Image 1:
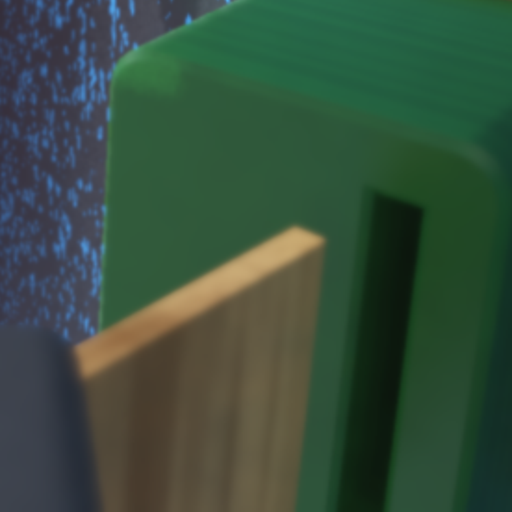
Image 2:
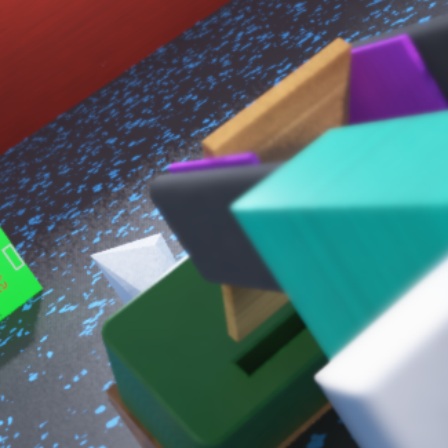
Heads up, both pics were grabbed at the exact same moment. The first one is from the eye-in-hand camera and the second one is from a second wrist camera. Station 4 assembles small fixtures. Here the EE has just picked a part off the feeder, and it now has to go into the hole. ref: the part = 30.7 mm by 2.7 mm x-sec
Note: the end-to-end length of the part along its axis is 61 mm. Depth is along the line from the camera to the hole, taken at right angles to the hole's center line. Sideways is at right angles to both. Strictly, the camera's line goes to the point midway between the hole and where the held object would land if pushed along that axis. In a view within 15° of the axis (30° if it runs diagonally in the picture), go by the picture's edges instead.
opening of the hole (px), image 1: (373, 374)
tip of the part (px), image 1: (292, 403)
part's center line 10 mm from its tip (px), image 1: (218, 456)
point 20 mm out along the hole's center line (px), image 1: (257, 498)
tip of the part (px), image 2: (287, 293)
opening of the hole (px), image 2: (297, 321)
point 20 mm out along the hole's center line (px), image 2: (301, 278)
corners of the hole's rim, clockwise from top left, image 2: (234, 361), (343, 269), (358, 282), (249, 375)
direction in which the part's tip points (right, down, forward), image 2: [0.22, 0.61, 0.76]
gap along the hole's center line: 8 mm
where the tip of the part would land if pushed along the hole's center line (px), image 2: (286, 311)
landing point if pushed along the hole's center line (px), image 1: (337, 359)
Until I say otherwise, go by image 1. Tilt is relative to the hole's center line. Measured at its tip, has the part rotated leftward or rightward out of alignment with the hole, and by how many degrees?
Rightward, 6.2°
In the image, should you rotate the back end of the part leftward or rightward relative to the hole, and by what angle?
Rightward, 6.2°
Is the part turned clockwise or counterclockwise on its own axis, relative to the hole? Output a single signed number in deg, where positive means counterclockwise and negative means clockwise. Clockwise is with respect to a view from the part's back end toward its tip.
0.5
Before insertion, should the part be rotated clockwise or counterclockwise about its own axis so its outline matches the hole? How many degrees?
0.5° clockwise
